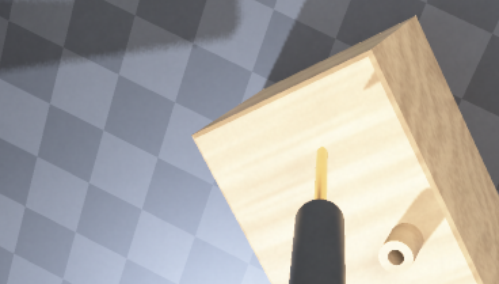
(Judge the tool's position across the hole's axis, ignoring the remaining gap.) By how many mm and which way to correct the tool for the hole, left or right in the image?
14.9 mm right

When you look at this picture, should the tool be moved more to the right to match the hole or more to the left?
right

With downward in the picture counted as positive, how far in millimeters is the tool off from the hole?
-21.9 mm

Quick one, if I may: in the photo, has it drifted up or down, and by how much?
Up, 21.9 mm

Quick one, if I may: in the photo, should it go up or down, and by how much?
Down, 21.9 mm

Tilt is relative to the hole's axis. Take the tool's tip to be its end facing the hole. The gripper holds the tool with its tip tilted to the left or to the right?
The tip is tilted to the left.

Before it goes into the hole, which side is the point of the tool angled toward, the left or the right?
It's angled toward the left.

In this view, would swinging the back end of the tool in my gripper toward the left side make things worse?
No

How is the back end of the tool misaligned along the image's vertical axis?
Tilted down
